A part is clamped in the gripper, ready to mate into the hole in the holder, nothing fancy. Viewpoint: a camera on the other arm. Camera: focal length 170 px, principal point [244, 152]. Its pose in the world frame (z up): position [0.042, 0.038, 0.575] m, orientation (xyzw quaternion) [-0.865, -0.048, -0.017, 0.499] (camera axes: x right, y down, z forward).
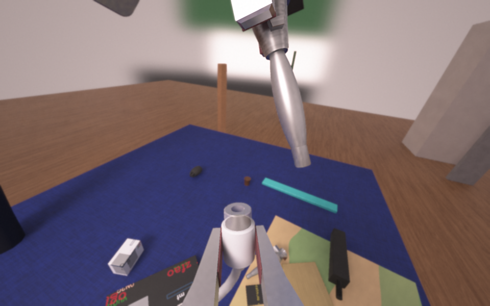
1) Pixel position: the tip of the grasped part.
[303, 165]
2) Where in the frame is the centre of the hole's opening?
[237, 208]
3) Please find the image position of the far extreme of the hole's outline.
[238, 205]
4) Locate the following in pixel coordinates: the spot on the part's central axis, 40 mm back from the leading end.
[276, 52]
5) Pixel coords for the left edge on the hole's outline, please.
[231, 208]
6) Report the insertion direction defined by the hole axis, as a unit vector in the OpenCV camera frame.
[0.02, 0.98, 0.19]
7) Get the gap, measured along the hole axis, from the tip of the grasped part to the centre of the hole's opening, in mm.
24 mm
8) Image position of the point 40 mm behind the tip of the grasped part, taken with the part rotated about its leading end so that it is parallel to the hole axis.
[308, 43]
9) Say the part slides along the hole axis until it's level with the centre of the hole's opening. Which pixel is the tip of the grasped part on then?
[300, 225]
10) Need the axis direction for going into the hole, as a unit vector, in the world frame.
[0.12, -0.32, -0.94]
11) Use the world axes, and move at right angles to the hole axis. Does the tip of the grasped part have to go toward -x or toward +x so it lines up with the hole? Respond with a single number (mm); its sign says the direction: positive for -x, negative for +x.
25
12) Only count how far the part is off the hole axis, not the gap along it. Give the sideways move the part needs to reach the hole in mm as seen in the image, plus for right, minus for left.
-26 mm
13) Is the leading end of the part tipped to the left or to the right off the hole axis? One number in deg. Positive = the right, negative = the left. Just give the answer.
14
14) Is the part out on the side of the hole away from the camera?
No
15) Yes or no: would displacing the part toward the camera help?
No
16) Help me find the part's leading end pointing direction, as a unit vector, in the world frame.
[0.36, -0.36, -0.86]
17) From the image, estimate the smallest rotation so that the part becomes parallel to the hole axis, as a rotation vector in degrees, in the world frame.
[3, 14, -4]
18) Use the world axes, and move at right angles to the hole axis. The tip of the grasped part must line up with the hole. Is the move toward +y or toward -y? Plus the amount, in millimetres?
+y, 11 mm
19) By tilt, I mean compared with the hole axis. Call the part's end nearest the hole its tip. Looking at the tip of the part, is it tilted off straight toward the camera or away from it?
Toward
